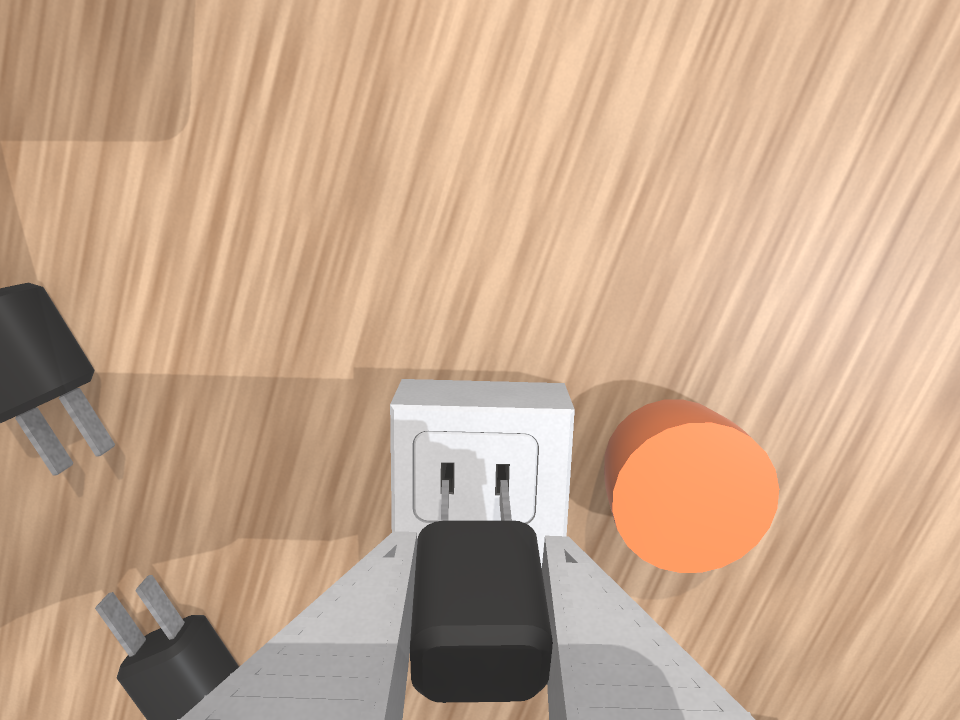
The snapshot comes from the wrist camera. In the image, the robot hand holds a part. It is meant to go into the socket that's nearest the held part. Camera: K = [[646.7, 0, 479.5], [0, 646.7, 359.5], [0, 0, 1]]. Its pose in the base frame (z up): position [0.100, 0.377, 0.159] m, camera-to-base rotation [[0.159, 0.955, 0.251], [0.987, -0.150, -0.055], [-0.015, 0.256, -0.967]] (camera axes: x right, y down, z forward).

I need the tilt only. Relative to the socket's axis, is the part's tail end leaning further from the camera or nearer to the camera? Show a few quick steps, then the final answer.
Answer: Leading end at (474, 490)
30 mm back along its center line: (478, 600)
If it were straight, that would be at (470, 567)
The difference has a component of 35.3 px further from the camera
At about 4.97 px/mm, that's 35.3 / 4.97 = 7.1 mm
Its tail end leans asin(7.1 / 30) = 14° that way, so its leading end points nearer to the camera
Answer: Further

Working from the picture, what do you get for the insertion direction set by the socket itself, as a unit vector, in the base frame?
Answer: [0.00, 0.00, -1.00]

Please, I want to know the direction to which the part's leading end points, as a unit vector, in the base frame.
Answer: [-0.24, -0.01, -0.97]

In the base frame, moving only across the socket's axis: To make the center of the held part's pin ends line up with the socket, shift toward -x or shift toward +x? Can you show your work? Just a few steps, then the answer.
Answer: Move to the right ≈ 0.0 mm, along [0.21, 0.98, 0.00]
Move further from the camera ≈ 1.0 mm, along [0.98, -0.21, 0.00]
x: 0.0 × 0.21 + 1.0 × 0.98 = 1.0 mm
Answer: +x

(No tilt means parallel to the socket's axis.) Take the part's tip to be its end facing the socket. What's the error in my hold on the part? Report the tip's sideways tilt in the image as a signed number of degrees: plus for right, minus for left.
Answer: -3°

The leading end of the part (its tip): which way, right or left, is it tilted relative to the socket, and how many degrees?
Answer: Left, 3°

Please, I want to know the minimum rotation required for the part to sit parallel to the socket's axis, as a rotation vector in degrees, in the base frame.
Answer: [1, -14, 0]

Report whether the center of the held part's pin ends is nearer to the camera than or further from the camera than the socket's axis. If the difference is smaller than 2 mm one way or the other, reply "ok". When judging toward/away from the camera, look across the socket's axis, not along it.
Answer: ok

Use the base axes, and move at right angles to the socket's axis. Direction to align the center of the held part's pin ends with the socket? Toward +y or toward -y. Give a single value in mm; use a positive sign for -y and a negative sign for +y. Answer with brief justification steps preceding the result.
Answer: Move to the right ≈ 0.0 mm, along [0.21, 0.98, 0.00]
Move further from the camera ≈ 1.0 mm, along [0.98, -0.21, 0.00]
y: 0.0 × 0.98 + 1.0 × -0.21 = -0.2 mm
Answer: 0.2

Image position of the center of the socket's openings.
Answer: (474, 479)

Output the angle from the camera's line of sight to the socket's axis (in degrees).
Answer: 25

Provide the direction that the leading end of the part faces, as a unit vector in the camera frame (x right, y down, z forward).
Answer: [-0.03, -0.48, 0.88]

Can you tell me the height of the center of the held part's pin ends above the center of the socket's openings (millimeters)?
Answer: 7.9

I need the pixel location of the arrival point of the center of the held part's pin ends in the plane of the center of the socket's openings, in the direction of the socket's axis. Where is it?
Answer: (475, 475)

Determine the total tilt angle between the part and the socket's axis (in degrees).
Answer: 14

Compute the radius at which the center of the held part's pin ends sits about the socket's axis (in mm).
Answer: 1.0
